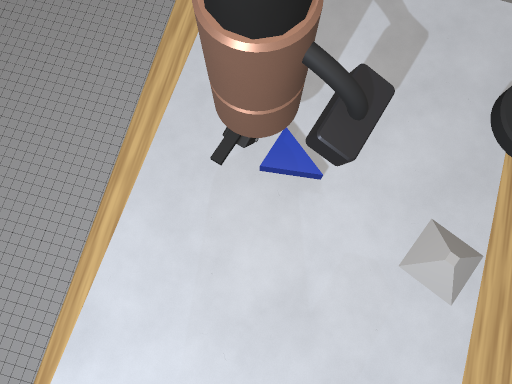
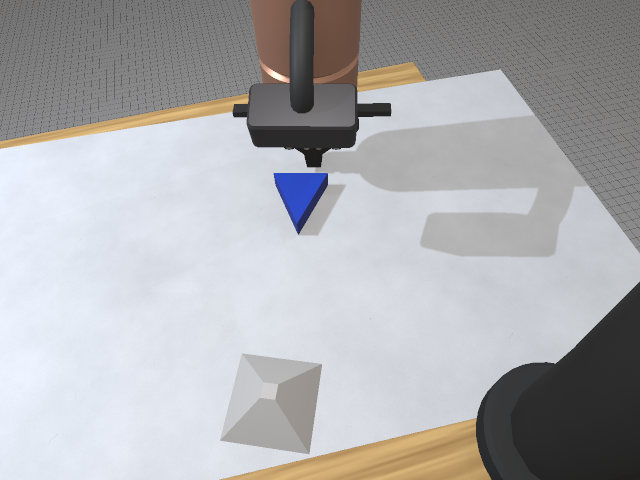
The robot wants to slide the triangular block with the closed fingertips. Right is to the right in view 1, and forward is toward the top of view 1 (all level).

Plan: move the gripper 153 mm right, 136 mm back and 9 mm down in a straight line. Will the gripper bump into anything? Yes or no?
Yes
